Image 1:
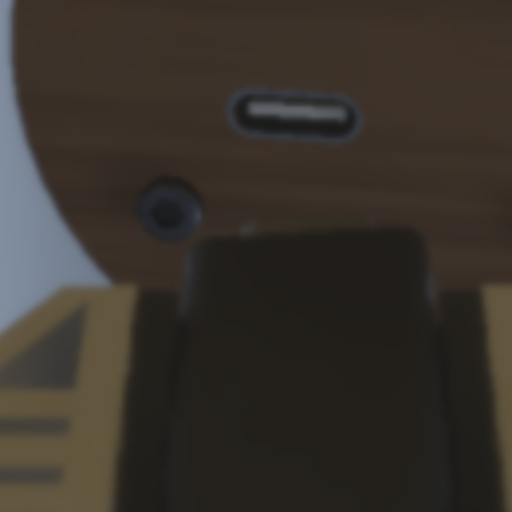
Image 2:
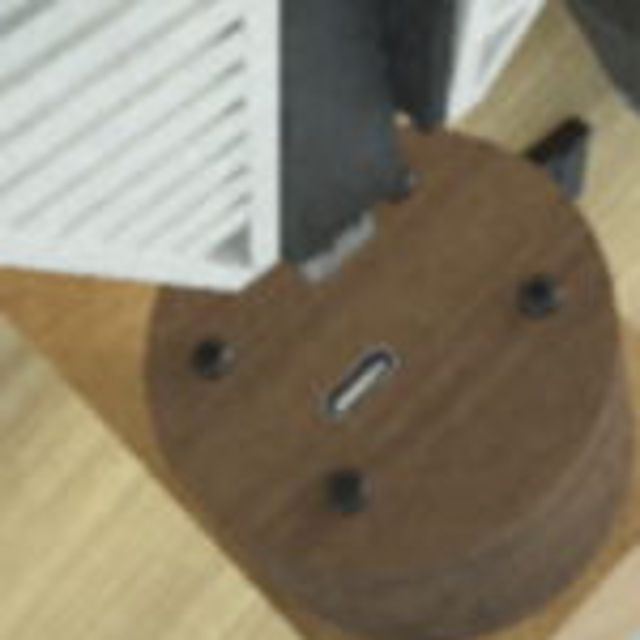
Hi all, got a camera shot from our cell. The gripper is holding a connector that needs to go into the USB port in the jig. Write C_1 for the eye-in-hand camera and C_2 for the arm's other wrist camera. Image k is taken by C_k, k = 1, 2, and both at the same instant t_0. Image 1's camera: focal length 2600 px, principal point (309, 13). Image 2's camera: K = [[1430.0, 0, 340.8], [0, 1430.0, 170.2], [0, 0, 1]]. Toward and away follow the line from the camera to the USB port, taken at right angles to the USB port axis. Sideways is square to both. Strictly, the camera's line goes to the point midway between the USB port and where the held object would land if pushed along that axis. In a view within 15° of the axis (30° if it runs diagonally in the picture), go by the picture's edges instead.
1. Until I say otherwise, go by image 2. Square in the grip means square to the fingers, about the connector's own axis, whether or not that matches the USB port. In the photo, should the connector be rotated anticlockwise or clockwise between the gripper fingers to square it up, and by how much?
It should be rotated 4° clockwise between the fingers.

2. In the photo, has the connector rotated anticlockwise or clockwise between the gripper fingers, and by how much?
It has rotated 4° anticlockwise between the fingers.

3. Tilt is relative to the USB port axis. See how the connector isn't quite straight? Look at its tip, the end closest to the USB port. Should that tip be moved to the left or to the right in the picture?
Right

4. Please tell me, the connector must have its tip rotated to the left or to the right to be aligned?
To the right.

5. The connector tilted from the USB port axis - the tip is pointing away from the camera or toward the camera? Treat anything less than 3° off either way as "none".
toward

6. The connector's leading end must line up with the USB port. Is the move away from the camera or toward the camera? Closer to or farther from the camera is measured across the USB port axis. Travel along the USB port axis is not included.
toward

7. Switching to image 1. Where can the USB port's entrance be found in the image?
(294, 115)

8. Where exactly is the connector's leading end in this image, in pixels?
(309, 233)

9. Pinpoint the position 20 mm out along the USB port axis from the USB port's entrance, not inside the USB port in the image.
(235, 237)

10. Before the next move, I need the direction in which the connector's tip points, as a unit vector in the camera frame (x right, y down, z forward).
[0.00, -0.33, 0.94]

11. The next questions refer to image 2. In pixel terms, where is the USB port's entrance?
(359, 383)

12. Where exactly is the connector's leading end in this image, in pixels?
(337, 250)

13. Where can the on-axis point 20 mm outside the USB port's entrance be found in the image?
(311, 299)

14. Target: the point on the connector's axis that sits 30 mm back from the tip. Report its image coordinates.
(293, 18)

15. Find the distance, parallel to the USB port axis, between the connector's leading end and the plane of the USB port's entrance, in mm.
21.1 mm

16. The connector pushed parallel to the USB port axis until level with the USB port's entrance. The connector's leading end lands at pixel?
(384, 343)

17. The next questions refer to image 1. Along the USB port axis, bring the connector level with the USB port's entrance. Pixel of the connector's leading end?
(363, 104)

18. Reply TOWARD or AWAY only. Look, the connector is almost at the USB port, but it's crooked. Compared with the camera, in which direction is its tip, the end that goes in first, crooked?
AWAY

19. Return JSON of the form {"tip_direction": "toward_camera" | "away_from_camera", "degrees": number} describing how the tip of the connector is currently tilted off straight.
{"tip_direction": "away_from_camera", "degrees": 5}
